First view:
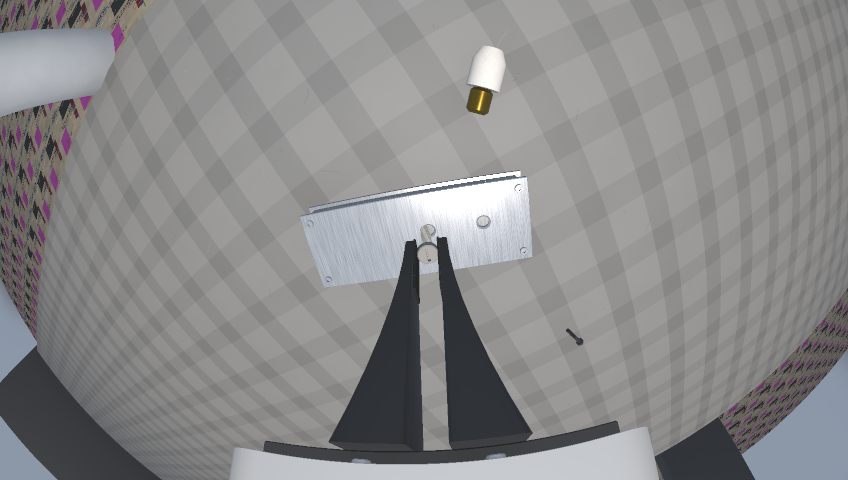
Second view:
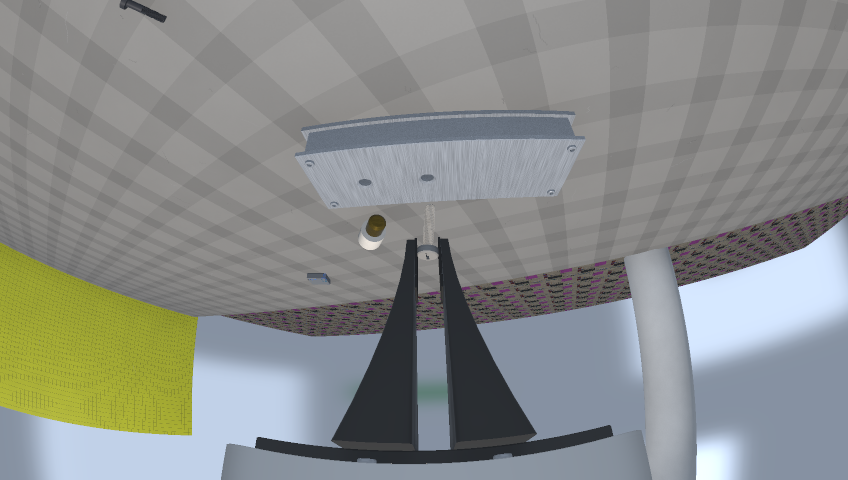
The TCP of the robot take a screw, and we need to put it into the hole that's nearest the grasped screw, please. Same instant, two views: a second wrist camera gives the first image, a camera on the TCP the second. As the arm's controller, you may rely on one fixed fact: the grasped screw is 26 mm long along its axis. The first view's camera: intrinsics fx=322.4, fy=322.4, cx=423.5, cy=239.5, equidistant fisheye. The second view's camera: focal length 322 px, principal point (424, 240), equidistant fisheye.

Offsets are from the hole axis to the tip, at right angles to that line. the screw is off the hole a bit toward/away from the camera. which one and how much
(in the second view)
away, 6 mm
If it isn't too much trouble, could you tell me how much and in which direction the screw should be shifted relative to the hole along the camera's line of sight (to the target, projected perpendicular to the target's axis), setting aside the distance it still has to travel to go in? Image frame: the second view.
6 mm toward the camera
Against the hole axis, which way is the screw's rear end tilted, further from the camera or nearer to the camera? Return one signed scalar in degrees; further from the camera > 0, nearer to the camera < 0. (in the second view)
-4
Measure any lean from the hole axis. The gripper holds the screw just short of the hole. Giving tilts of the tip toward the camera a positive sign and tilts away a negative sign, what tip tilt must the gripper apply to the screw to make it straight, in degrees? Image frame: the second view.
+4°
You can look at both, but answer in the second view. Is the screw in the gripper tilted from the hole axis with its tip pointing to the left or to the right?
Right
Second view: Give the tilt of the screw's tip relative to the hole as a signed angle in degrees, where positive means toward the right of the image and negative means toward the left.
+4°
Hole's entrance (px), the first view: (428, 231)
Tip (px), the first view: (424, 229)
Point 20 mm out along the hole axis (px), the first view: (427, 246)
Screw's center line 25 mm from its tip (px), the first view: (428, 254)
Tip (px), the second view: (430, 206)
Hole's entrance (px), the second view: (427, 179)
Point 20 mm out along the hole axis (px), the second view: (428, 215)
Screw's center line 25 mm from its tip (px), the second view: (427, 254)
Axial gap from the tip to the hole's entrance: 12 mm
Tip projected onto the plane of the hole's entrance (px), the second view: (429, 185)
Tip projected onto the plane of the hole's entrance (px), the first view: (425, 221)
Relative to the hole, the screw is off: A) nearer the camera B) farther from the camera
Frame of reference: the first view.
A
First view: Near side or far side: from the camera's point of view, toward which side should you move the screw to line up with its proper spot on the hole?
Far side
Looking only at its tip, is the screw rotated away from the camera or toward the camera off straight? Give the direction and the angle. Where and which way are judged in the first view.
Toward the camera, 3°
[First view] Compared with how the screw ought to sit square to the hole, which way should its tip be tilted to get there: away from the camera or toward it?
Away from the camera
